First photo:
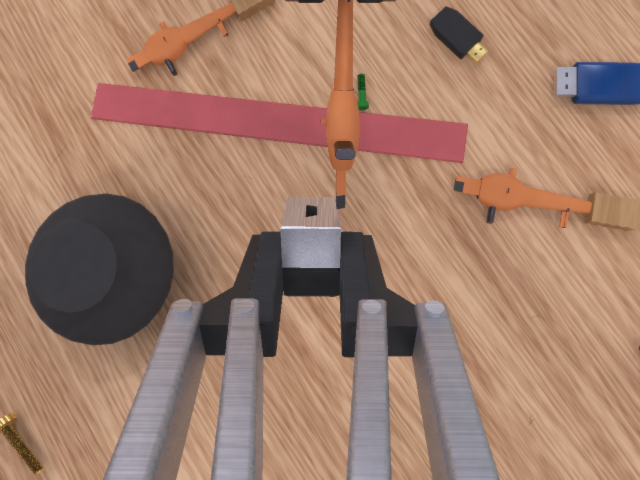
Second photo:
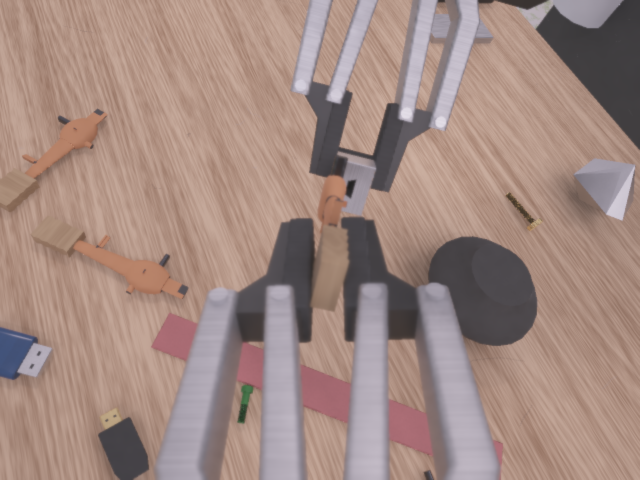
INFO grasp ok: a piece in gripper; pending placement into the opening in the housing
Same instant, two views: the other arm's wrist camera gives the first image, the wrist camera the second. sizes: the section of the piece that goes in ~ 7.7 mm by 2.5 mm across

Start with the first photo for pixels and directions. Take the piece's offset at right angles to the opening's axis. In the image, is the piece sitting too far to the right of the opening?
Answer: Yes
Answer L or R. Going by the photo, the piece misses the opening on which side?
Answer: R
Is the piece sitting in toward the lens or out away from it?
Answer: in
